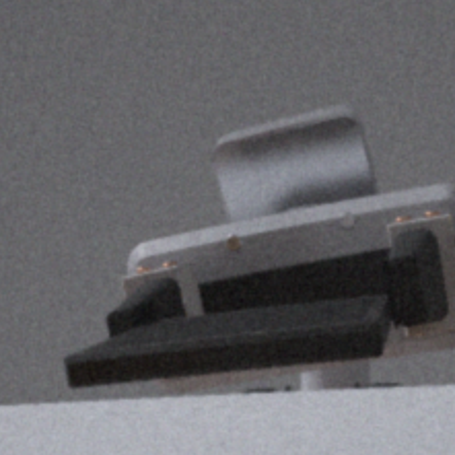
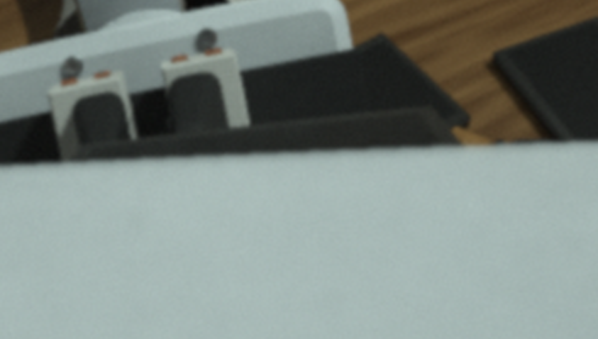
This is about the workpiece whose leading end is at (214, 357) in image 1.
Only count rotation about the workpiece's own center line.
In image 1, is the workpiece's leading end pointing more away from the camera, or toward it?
Toward
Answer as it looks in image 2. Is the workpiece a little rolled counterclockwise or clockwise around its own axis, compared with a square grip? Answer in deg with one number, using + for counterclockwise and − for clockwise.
4
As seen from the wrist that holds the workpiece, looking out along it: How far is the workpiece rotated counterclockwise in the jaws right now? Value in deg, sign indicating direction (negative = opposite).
4
